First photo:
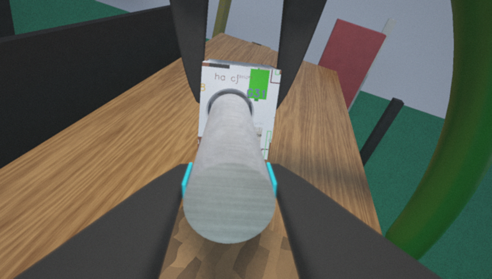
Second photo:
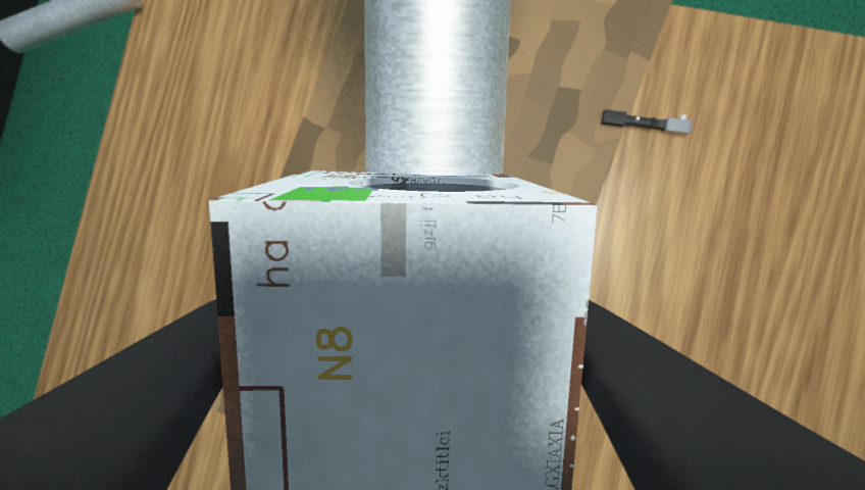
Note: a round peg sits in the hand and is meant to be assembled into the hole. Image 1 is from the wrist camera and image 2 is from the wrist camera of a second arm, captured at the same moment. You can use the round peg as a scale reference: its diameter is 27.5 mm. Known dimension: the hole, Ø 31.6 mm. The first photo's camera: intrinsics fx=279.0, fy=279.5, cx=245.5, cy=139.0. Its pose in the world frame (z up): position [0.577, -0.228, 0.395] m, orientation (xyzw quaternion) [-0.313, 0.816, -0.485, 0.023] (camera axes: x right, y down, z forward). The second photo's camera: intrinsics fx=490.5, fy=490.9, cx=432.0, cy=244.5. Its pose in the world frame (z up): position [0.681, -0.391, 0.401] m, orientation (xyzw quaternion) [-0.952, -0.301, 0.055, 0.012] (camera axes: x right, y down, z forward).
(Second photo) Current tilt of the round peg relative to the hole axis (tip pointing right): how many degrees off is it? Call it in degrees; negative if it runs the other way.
0.0
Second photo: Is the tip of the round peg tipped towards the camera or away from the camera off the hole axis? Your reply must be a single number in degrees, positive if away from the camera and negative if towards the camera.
0.0
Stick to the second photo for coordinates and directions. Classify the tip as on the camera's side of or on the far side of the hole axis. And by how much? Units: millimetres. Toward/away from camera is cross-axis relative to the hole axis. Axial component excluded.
0.0 mm
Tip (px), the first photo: (230, 113)
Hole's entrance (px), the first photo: (230, 112)
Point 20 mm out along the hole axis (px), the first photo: (230, 119)
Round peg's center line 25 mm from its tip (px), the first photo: (230, 122)
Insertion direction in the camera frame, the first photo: [-0.05, -0.32, 0.95]
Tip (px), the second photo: (434, 170)
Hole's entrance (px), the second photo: (433, 183)
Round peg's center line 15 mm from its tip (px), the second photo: (435, 93)
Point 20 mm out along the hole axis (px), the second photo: (435, 80)
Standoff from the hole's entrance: 2.5 mm
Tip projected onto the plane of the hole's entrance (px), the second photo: (433, 183)
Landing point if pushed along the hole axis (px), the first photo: (230, 112)
